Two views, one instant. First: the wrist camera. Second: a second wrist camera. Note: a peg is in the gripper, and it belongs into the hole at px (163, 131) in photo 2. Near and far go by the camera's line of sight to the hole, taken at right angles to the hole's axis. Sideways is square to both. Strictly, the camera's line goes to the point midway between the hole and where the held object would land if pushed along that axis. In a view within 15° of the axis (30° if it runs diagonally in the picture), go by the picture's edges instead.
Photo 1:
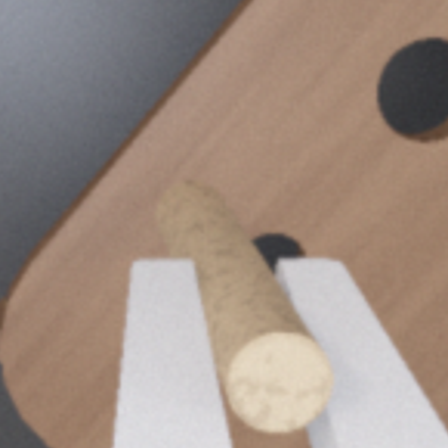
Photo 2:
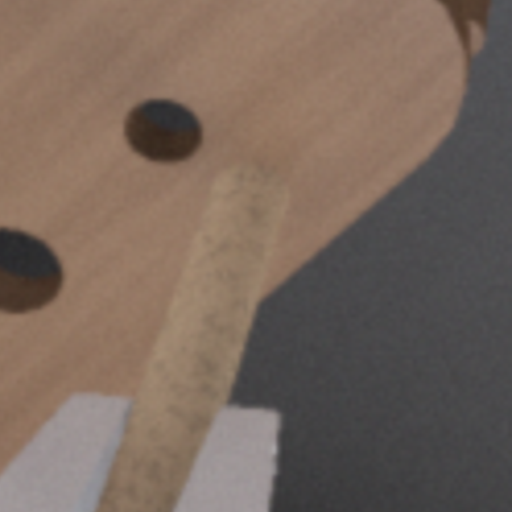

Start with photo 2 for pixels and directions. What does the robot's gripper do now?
Move the peg 10.9 mm left and 3.6 mm towards the camera. Then guide it straight in.
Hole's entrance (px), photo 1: [271, 267]
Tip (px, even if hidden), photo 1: [190, 213]
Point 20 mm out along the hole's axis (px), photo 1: [312, 328]
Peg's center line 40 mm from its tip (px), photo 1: [257, 340]
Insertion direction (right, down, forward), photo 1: [-0.01, -0.24, 0.97]
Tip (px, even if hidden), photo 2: [252, 190]
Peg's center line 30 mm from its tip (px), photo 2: [168, 440]
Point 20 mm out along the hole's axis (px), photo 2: [99, 282]
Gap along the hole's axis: 0.1 mm
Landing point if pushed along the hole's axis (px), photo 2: [252, 189]
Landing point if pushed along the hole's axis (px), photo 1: [190, 213]
